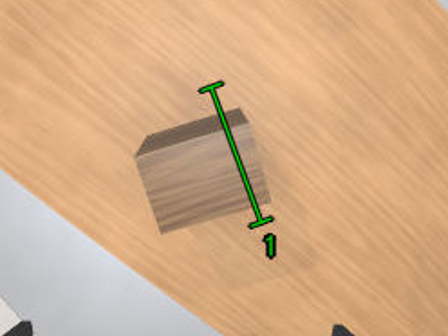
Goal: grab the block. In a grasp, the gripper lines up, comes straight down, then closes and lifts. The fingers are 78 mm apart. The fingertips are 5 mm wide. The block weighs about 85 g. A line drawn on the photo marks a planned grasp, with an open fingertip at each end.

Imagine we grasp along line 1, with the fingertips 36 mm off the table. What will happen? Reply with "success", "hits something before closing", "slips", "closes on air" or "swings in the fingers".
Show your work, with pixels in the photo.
Open fingertips: (211, 87) and (261, 222)
Way in: clear.
The fingers overlap it by 25 mm from their tips.
Width at the pads: 41 mm
Once gripped, the pads press on it head-on.
Weight: about 85 g
Center of mass: (203, 165), 19 mm horizontally from the middle of where it's gripped
The pads can hold that.
Answer: success
